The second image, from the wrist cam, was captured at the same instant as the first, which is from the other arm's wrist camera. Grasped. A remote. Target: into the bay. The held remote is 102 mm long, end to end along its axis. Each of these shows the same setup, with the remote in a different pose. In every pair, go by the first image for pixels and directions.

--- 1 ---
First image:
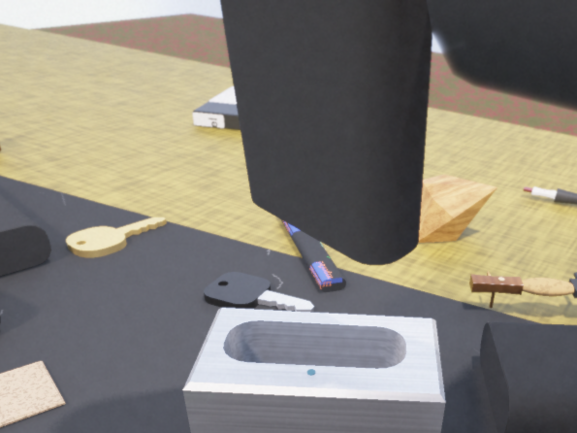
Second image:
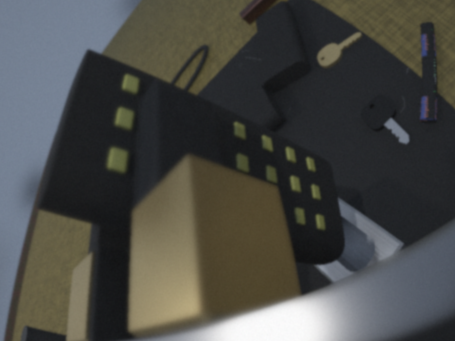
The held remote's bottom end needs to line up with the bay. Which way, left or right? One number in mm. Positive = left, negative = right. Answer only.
4
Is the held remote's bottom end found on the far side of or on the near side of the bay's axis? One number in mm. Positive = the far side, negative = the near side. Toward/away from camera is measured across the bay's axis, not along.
6
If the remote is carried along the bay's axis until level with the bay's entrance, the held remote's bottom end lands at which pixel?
(330, 329)

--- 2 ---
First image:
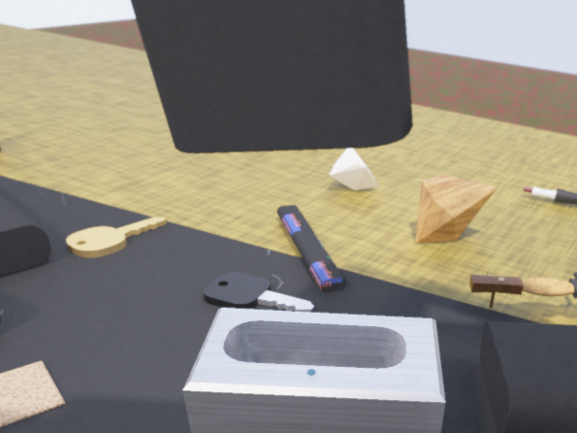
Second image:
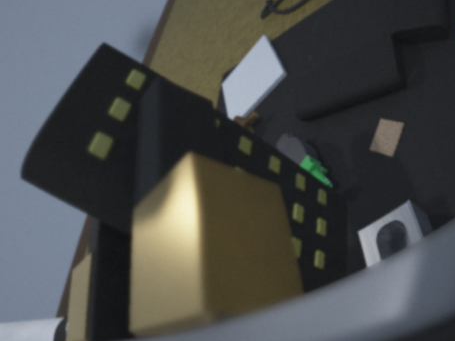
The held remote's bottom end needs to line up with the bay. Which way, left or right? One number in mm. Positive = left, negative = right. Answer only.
-4
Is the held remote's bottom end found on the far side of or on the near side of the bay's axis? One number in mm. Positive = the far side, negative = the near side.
-8
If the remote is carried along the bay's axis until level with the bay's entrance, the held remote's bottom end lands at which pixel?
(300, 363)

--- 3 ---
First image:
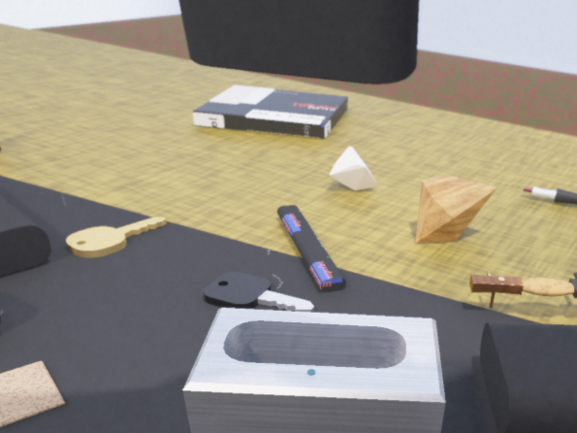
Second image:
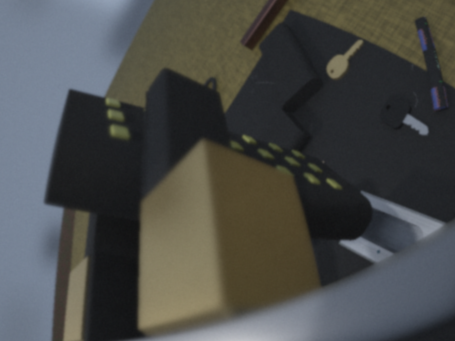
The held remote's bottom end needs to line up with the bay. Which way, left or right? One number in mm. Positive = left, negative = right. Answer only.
-2
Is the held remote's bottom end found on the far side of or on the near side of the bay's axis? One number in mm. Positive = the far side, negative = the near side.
6
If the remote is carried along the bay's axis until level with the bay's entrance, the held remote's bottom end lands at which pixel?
(308, 329)
